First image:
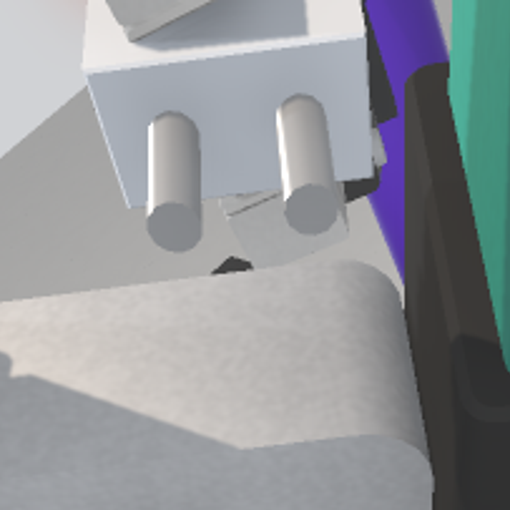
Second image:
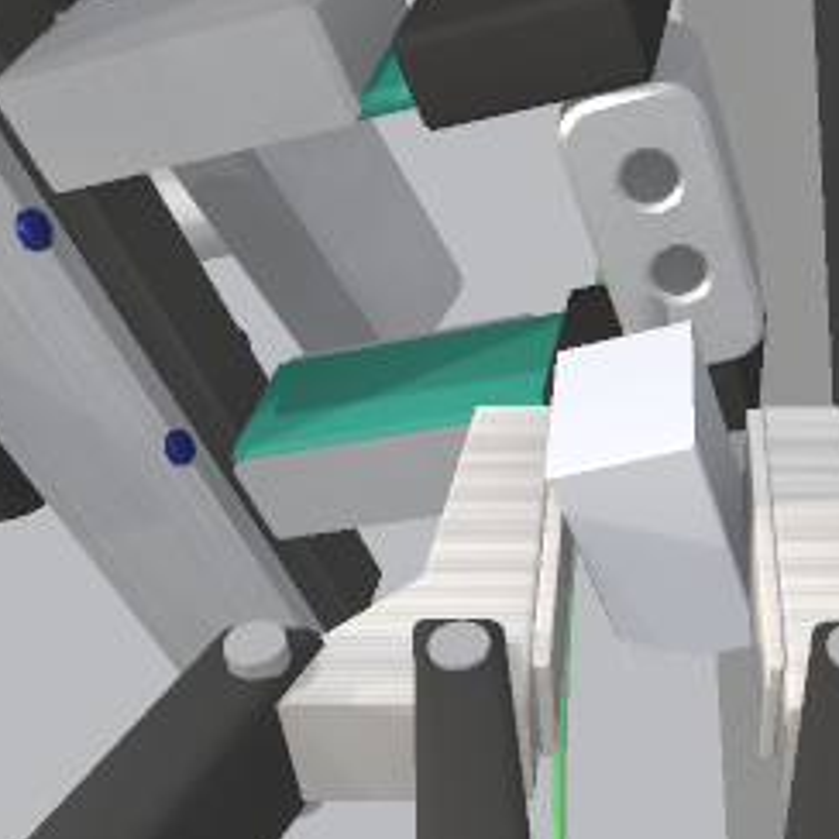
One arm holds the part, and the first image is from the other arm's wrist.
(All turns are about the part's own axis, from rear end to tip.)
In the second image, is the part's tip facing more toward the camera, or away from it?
away
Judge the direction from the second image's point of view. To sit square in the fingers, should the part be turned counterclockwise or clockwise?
clockwise
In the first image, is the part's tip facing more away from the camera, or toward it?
toward
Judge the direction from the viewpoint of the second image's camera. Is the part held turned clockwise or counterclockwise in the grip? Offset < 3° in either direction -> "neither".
counterclockwise
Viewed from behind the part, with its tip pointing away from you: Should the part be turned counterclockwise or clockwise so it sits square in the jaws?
clockwise
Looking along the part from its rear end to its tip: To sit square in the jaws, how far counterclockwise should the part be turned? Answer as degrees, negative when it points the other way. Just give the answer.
-16
